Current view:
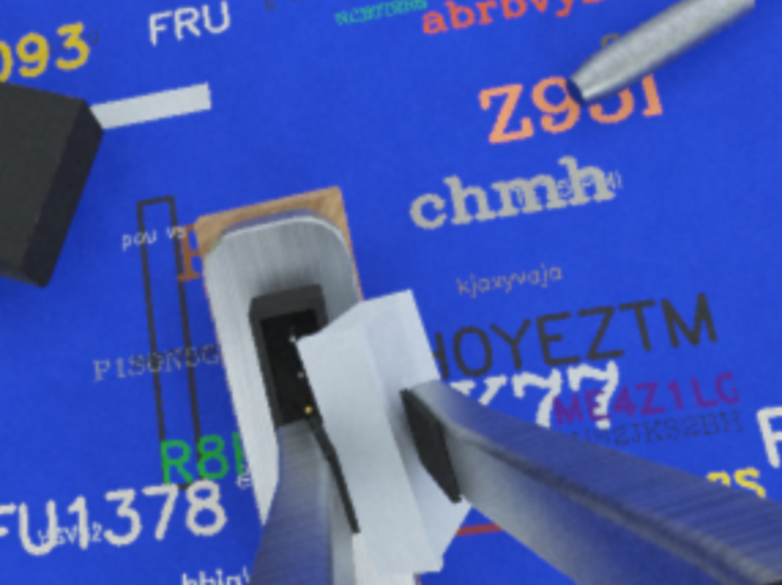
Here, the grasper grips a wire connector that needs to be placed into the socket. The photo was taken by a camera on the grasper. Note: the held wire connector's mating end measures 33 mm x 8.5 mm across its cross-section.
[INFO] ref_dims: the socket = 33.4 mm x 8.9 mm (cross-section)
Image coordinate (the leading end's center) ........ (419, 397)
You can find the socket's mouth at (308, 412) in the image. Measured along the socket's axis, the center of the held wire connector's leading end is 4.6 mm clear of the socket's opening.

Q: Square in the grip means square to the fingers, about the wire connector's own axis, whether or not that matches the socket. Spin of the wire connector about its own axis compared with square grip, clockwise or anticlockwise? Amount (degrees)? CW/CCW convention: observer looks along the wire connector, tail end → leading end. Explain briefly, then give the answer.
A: Across its leading end, its midline runs from (385, 295) to (452, 495)
Square in the fingers, that would run from (388, 295) to (448, 496)
So it's rolled about 2° anticlockwise
Final answer: anticlockwise, 2°
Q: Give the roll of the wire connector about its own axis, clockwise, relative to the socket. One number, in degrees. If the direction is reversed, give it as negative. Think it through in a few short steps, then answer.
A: Across its leading end, its midline runs from (385, 295) to (452, 495)
Matched to the socket, that would run from (399, 293) to (438, 496)
So it's rolled about 8° anticlockwise
Final answer: -8
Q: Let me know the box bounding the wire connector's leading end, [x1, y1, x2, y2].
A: [359, 289, 479, 499]
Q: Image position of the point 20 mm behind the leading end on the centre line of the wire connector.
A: (374, 447)
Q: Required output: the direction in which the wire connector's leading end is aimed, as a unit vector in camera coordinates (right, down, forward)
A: [0.51, -0.27, 0.82]
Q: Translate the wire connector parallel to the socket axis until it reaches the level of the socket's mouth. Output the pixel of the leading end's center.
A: (415, 388)
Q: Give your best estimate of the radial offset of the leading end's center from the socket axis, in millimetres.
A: 17.2 mm
